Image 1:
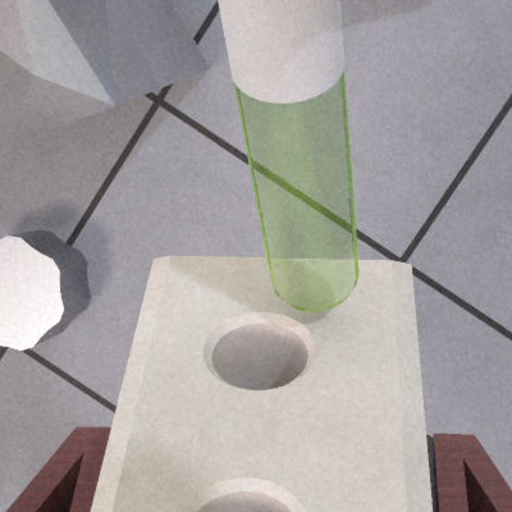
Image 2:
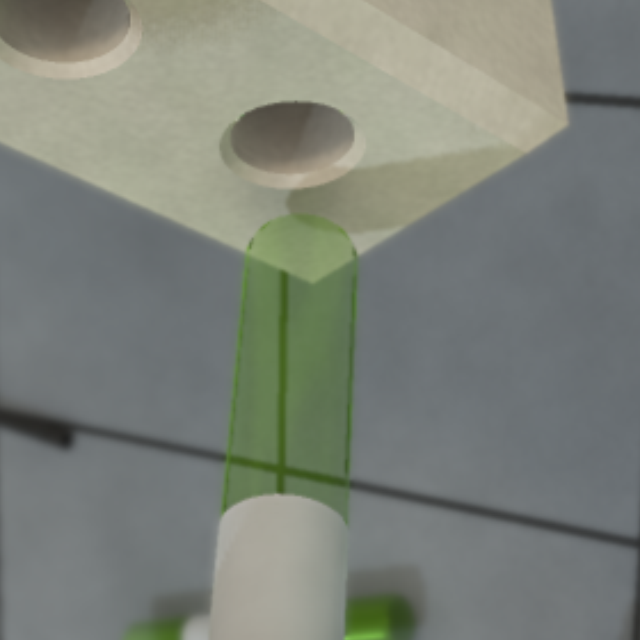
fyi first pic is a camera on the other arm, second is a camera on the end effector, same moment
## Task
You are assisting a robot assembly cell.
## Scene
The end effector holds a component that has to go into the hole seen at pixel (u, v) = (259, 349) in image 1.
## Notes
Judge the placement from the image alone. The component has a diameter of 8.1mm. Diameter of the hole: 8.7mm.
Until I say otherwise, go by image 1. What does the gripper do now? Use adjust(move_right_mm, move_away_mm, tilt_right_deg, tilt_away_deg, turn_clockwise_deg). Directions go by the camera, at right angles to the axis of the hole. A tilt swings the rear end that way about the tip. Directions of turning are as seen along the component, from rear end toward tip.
adjust(-5.1, -4.9, 5, 11, 0)
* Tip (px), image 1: (315, 280)
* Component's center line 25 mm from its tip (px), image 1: (287, 63)
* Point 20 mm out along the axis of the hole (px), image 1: (252, 162)
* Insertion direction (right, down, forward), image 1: [-0.02, 0.78, 0.62]
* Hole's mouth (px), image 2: (292, 146)
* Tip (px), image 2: (302, 249)
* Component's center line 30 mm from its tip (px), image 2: (278, 602)
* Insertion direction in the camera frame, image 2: [-0.05, -0.88, 0.47]
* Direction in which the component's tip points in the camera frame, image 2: [0.04, -0.77, 0.63]
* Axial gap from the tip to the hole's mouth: 4 mm
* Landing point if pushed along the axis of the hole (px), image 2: (300, 203)
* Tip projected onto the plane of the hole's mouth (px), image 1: (315, 313)
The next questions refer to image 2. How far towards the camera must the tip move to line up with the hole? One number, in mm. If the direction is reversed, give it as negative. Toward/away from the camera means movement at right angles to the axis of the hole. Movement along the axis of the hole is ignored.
7
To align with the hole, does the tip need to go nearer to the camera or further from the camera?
Nearer
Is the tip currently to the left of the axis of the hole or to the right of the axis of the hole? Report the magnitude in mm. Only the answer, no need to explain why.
0 mm
